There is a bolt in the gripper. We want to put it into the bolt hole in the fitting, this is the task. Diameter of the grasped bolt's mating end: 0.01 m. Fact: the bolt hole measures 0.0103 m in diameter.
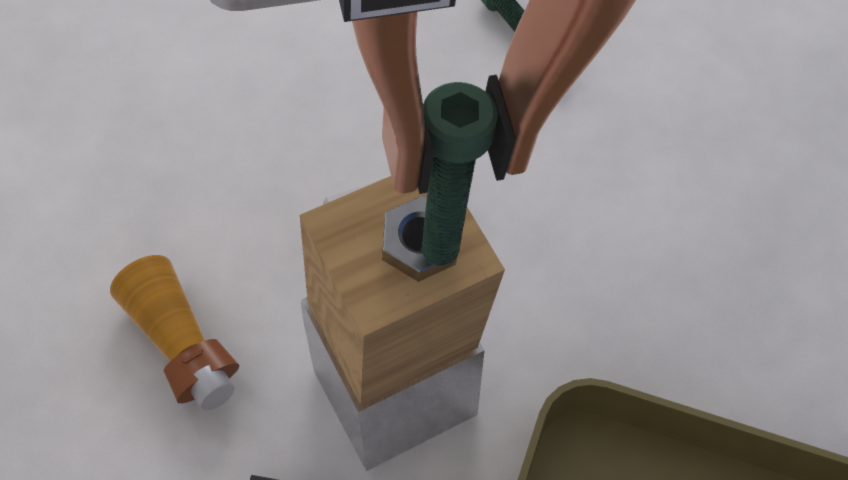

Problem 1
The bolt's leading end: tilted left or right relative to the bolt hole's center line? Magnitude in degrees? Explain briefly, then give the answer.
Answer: Leading end at (440, 249)
50 mm back along its center line: (455, 141)
If it were straight, that would be at (459, 151)
The difference has a component of 5.7 px left
At about 4.69 px/mm, that's 5.7 / 4.69 = 1.2 mm
Its tail end leans asin(1.2 / 50) = 1° that way, so its leading end points right
So: Right, 1°
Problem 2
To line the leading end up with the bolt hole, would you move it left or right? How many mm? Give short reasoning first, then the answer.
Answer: Leading end at (440, 249), bolt hole at (421, 232)
Gap along the axis ≈ 5.1 mm
Pushed straight in, it lands at (438, 258)
Its miss has a component of 21.2 px right
Scale that way ≈ 3.8 px/mm
Offset = 21.2 / 3.8 = 5.6 mm
So: Left, 5.6 mm
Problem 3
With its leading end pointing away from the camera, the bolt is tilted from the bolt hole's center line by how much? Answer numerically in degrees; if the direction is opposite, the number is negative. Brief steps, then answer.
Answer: Leading end at (440, 249)
50 mm back along its center line: (455, 141)
If it were straight, that would be at (459, 151)
The difference has a component of 8.8 px away from the camera
At about 4.03 px/mm, that's 8.8 / 4.03 = 2.2 mm
Its tail end leans asin(2.2 / 50) = 3° that way, so its leading end points toward the camera
So: -3
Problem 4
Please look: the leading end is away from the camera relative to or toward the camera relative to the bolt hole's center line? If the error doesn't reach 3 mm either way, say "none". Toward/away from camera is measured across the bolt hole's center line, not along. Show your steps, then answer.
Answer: Leading end at (440, 249), bolt hole at (421, 232)
Gap along the axis ≈ 5.1 mm
Pushed straight in, it lands at (438, 258)
Its miss has a component of 22.2 px toward the camera
Scale that way ≈ 3.43 px/mm
Offset = 22.2 / 3.43 = 6.5 mm
So: Toward
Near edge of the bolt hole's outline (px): (418, 249)
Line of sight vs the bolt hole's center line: 26°
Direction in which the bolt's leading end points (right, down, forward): [-0.05, 0.47, 0.88]
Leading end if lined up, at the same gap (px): (422, 223)
